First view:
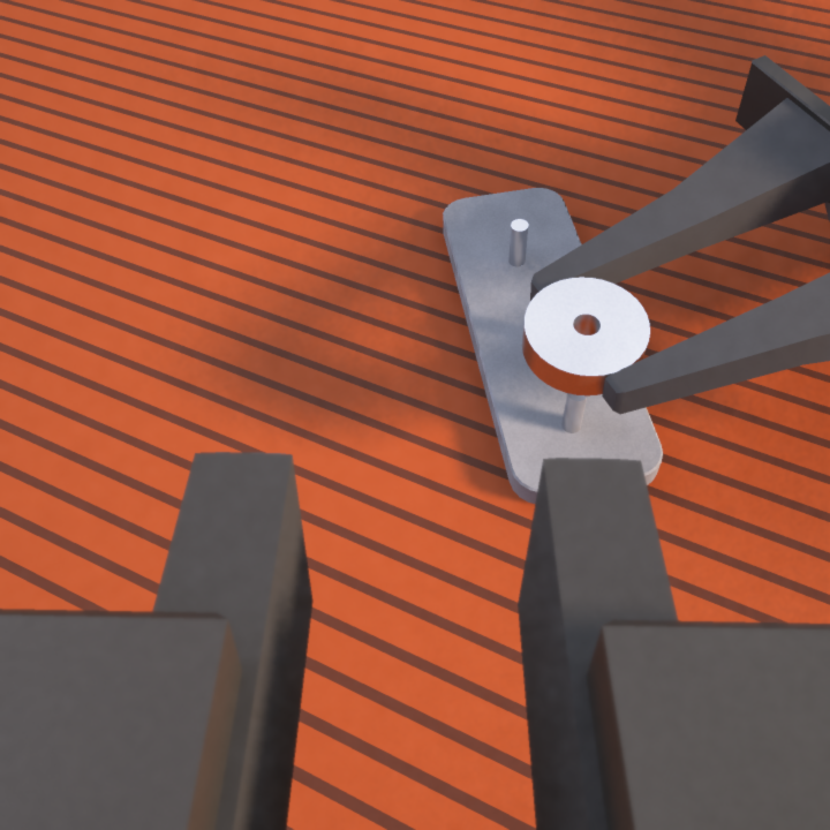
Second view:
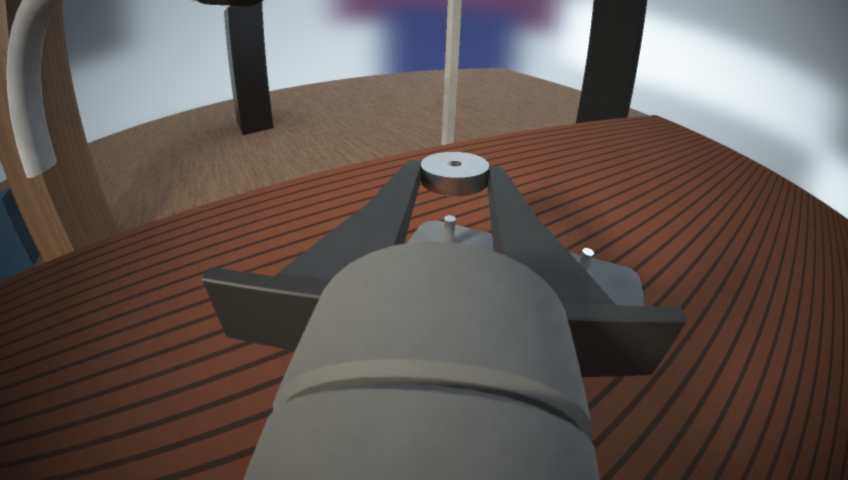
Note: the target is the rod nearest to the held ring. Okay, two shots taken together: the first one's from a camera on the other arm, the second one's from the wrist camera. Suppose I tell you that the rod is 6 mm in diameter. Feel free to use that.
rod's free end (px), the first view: (577, 392)
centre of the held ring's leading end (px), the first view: (582, 346)
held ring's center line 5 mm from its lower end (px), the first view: (584, 335)
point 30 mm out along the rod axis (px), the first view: (590, 326)
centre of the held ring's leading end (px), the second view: (454, 181)
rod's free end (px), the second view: (450, 218)
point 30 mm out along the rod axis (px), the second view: (453, 165)
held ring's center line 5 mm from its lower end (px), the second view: (454, 172)
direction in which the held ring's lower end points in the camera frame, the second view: [0.02, 0.83, 0.56]
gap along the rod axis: 21.2 mm
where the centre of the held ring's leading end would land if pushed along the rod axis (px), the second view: (451, 217)
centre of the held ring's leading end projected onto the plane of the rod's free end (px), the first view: (573, 391)

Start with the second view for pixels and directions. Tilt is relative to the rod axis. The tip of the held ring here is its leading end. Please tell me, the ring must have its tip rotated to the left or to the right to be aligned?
To the left.

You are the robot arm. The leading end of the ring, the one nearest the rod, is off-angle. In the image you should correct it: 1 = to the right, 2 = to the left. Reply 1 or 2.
2

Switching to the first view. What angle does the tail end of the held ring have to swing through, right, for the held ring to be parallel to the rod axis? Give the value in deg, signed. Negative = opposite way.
-1

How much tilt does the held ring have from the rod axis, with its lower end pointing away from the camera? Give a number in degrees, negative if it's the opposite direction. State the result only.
3

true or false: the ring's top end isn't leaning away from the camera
true

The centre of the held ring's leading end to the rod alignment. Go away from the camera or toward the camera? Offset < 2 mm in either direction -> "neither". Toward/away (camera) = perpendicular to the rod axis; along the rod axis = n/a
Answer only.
neither
